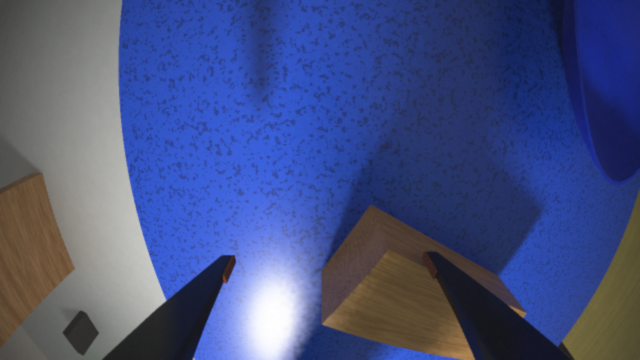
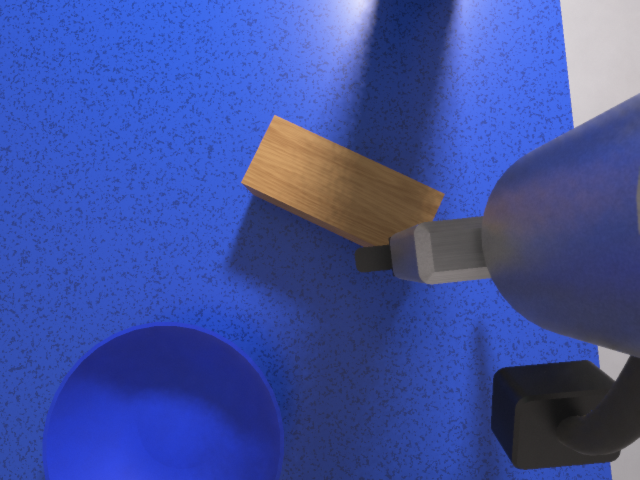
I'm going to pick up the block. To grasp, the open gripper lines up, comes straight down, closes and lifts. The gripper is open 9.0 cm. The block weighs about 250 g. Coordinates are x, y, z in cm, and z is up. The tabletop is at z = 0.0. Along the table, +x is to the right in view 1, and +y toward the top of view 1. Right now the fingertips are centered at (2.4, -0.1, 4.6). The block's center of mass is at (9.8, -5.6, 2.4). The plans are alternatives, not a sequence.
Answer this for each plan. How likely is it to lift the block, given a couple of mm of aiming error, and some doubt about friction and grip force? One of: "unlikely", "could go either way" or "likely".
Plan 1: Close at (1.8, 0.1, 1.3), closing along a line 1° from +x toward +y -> unlikely
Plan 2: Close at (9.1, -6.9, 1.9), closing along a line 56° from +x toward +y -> could go either way
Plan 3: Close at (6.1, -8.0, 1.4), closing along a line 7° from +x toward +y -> unlikely
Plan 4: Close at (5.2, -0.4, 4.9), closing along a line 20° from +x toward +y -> unlikely
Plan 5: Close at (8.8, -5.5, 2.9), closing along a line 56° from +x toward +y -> likely
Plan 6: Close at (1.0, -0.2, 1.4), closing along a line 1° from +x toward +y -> unlikely
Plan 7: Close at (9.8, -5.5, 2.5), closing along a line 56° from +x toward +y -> likely
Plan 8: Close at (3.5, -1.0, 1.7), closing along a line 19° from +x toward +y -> unlikely
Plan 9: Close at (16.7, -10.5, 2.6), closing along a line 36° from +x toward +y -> unlikely
